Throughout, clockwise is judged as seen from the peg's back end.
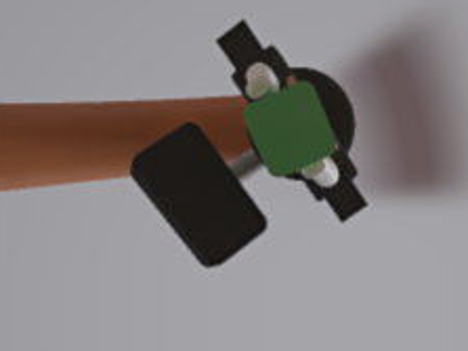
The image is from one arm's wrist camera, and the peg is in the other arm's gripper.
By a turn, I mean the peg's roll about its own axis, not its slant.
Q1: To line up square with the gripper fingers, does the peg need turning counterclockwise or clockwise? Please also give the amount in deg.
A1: 11.1° clockwise
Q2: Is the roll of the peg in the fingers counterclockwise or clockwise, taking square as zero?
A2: Counterclockwise
